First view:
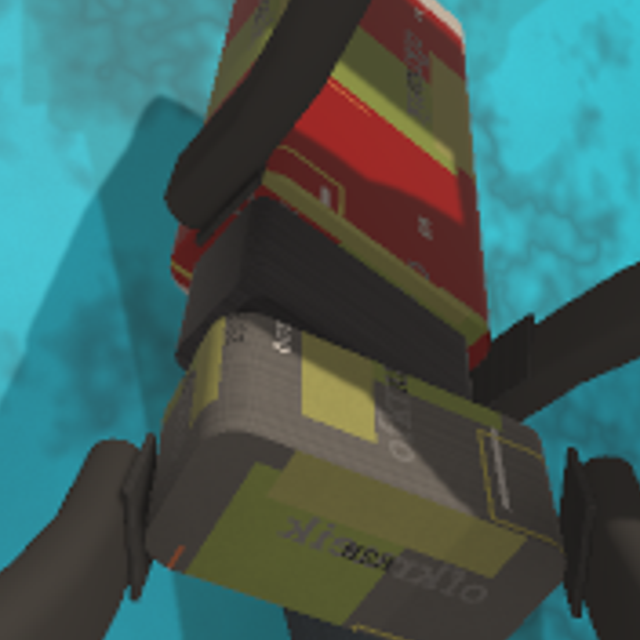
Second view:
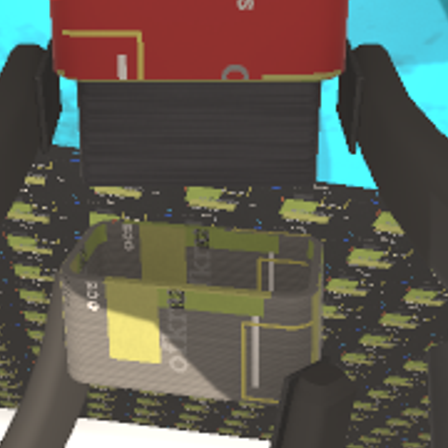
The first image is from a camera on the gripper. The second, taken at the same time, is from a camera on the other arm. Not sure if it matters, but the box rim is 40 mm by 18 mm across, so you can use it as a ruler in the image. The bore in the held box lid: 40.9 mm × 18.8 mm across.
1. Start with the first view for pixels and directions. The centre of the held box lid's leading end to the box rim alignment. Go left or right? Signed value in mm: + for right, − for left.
-3.7
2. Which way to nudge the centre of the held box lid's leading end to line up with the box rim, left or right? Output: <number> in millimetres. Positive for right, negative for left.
-3.7
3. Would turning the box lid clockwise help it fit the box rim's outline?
Yes.
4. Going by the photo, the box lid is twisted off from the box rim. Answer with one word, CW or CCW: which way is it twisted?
CCW
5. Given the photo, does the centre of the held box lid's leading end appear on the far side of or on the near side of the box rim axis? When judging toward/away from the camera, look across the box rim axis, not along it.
Near side
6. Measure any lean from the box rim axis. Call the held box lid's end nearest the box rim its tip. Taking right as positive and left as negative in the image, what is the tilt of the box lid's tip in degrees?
-3°
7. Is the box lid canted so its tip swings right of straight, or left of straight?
Left
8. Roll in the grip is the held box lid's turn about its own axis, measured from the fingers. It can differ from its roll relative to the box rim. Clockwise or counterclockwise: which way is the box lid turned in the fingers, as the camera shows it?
clockwise
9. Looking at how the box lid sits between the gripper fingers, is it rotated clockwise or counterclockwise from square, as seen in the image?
Clockwise
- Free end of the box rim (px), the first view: [327, 396]
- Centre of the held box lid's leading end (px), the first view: [354, 434]
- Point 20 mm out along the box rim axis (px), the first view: [320, 502]
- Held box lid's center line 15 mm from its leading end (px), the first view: [357, 522]
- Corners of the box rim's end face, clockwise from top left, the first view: [247, 272], [482, 432], [395, 500], [167, 359]
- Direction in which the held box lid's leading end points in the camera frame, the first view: [-0.01, -0.69, 0.73]
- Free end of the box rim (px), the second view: [199, 163]
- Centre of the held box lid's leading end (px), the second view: [194, 254]
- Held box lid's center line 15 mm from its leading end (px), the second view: [196, 329]
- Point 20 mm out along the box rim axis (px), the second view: [199, 260]
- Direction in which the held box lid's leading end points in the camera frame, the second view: [-0.02, -0.96, -0.29]
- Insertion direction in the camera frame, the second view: [0.00, -0.94, -0.33]
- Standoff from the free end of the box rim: 14.2 mm
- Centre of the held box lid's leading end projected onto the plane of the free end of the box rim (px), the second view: [194, 181]
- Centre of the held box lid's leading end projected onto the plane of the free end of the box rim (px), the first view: [357, 361]
